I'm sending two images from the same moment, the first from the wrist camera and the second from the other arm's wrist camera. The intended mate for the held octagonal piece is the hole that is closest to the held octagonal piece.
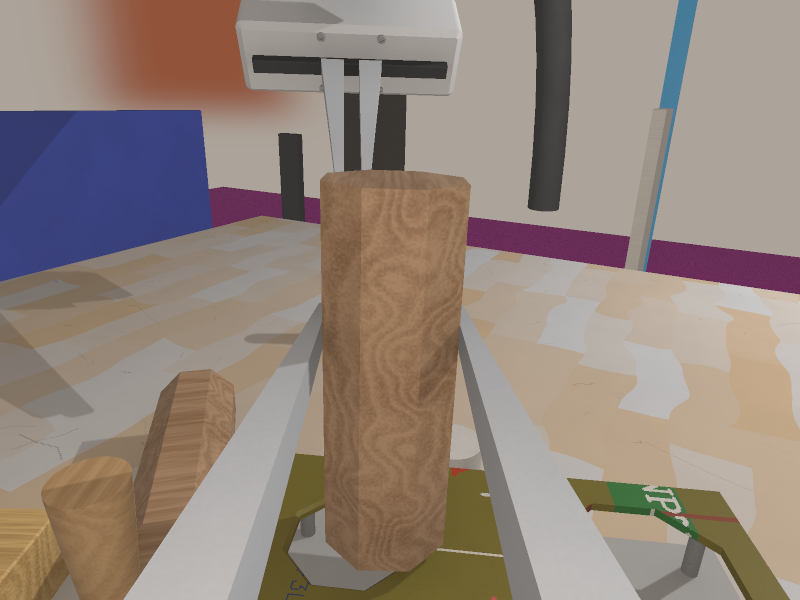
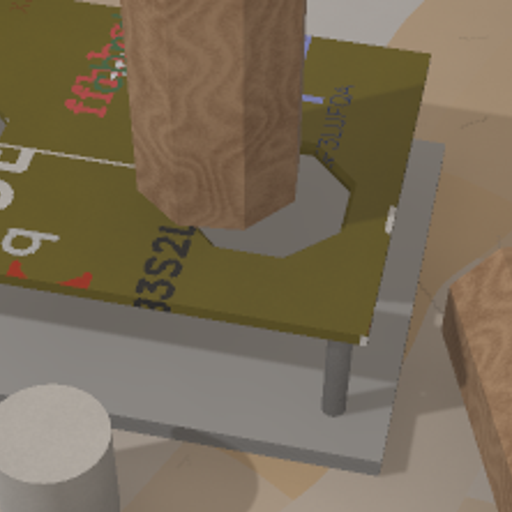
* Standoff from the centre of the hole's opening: 4 mm
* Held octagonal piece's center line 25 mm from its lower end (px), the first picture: [387, 447]
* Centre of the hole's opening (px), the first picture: [350, 535]
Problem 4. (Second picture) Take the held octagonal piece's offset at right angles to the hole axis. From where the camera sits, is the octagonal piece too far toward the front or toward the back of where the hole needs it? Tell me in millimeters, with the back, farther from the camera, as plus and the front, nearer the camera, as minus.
+1 mm
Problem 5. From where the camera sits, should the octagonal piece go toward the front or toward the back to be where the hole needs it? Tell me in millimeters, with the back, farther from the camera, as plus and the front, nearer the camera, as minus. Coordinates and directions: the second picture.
-1 mm
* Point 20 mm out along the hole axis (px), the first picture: [350, 476]
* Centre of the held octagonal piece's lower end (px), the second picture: [219, 173]
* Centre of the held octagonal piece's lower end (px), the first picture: [384, 525]
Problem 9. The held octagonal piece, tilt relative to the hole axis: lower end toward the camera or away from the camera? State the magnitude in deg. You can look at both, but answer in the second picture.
0.6° away
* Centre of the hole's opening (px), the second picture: [266, 193]
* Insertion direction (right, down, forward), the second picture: [-0.03, 0.55, 0.83]
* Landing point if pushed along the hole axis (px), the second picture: [219, 188]
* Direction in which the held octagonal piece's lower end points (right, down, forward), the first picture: [-0.03, 0.94, 0.34]
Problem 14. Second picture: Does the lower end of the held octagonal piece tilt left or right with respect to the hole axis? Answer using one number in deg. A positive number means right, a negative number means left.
0.6
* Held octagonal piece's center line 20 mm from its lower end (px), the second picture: [217, 87]
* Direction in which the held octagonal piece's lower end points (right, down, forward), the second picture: [-0.02, 0.54, 0.84]
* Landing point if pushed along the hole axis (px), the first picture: [384, 536]
